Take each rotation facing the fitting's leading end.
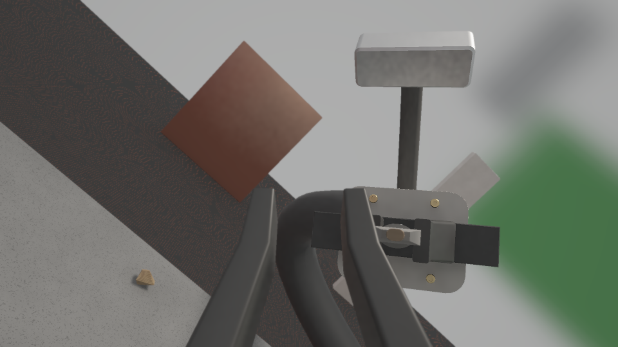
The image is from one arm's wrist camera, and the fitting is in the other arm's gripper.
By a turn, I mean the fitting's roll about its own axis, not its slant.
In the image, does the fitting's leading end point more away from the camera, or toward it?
Toward
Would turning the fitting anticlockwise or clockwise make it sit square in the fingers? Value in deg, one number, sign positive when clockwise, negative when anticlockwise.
0
